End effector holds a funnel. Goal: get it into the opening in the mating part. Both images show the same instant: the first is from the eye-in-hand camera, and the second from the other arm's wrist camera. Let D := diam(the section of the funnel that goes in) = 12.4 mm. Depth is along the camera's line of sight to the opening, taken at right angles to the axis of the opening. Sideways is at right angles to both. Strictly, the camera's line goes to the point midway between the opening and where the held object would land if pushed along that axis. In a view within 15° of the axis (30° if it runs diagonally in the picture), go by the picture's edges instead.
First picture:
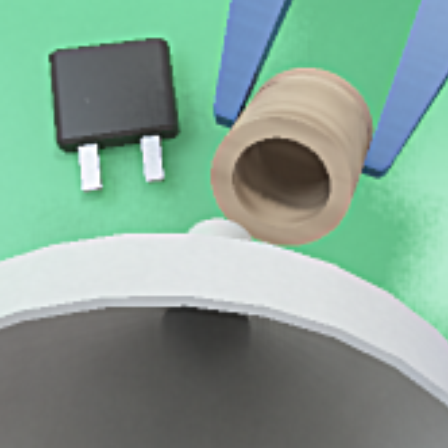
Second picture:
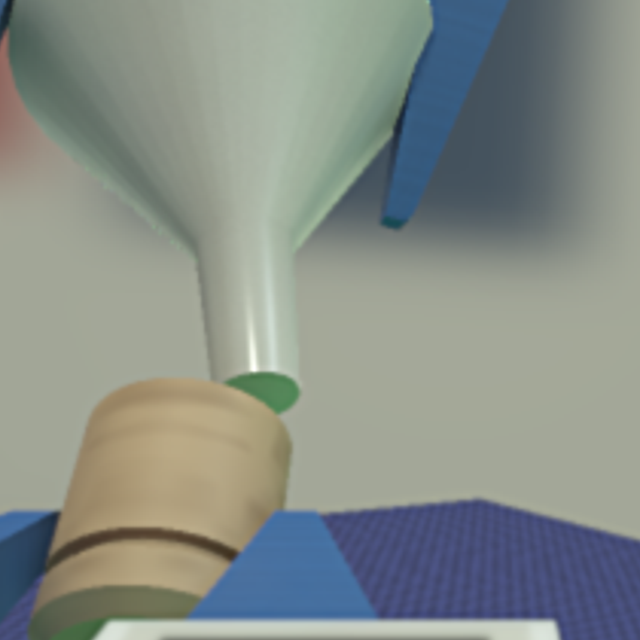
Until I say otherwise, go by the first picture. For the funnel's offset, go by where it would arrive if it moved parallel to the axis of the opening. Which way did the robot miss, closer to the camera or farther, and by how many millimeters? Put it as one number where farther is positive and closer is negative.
+8 mm
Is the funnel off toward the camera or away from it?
away
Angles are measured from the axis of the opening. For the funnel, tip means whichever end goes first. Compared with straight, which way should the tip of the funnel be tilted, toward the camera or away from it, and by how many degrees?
Toward the camera, 8°
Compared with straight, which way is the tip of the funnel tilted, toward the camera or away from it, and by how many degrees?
Away from the camera, 8°
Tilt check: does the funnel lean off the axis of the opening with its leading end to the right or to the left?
left
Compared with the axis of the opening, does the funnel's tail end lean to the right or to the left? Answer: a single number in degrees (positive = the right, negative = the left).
9
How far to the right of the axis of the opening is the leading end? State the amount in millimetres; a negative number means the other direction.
-3
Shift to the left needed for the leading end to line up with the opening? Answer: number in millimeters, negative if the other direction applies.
-3
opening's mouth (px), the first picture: (281, 183)
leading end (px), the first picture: (217, 251)
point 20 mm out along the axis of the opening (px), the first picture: (247, 248)
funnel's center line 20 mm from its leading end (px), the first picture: (206, 324)
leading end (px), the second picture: (256, 396)
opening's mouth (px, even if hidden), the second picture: (190, 442)
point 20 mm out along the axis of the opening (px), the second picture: (219, 301)
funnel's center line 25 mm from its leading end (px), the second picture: (243, 233)
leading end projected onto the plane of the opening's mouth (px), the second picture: (242, 482)
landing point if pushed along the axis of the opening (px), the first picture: (239, 213)
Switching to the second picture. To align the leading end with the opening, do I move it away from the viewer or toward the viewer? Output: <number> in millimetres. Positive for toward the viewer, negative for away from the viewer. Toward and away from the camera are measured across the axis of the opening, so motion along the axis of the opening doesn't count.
6
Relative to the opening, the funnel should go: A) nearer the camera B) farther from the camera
A
